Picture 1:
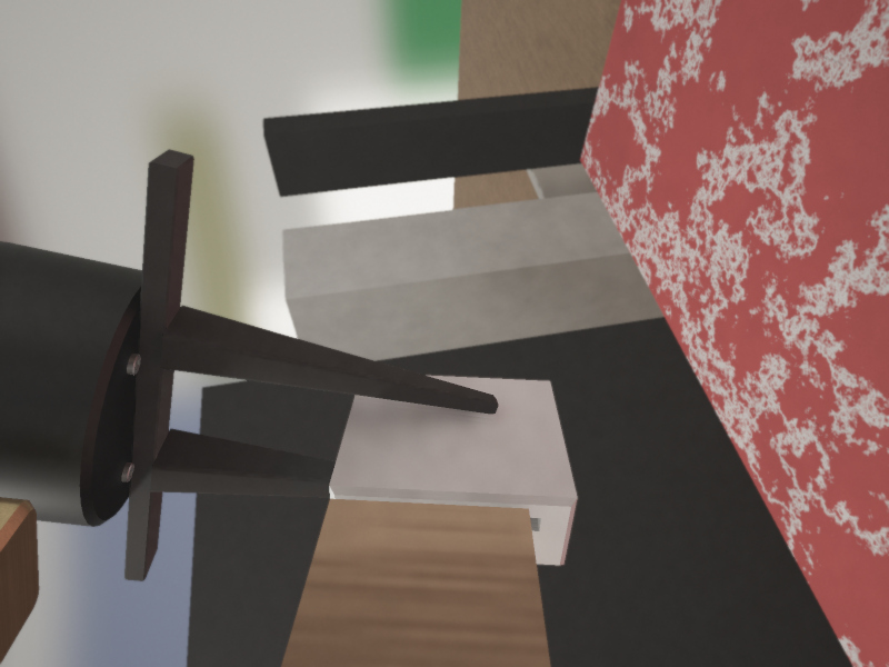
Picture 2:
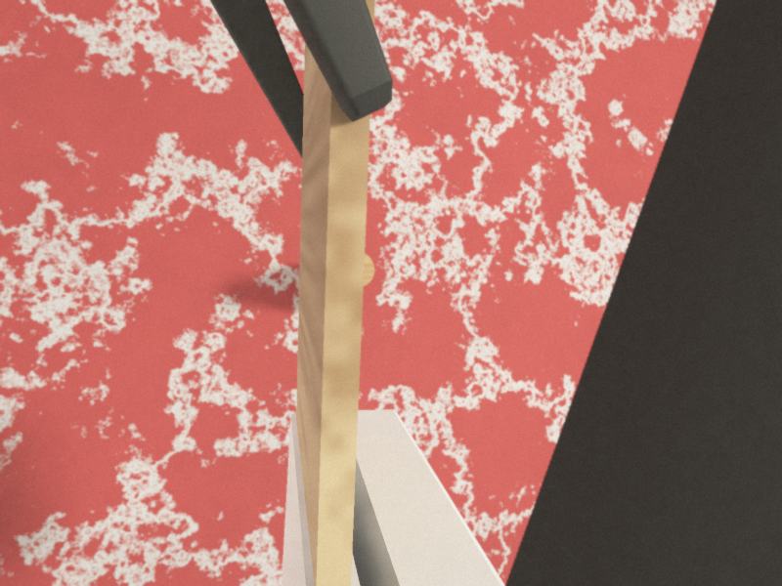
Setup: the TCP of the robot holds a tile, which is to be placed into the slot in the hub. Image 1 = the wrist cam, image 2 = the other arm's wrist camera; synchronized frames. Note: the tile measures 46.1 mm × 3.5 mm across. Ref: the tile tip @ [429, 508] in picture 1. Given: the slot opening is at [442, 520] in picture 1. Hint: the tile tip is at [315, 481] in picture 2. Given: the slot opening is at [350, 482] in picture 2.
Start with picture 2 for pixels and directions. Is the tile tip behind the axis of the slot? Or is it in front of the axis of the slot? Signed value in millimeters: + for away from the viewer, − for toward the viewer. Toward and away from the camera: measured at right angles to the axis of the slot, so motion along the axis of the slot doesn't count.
-4

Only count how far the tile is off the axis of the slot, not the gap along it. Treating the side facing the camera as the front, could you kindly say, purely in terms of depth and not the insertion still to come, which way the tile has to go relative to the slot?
Toward the back

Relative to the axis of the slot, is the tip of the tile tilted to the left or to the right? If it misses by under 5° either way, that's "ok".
ok

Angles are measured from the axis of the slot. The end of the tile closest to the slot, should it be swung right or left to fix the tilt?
It should be swung left.
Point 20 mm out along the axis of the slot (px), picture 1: [439, 592]
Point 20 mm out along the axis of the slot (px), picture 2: [359, 357]
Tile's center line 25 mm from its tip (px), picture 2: [320, 313]
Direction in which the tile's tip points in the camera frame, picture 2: [-0.05, 0.99, 0.14]
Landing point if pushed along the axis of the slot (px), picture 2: [314, 495]
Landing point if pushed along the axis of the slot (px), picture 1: [429, 501]

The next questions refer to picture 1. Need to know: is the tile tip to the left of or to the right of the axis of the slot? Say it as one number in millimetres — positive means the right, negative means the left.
-3

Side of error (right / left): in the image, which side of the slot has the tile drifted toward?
Left
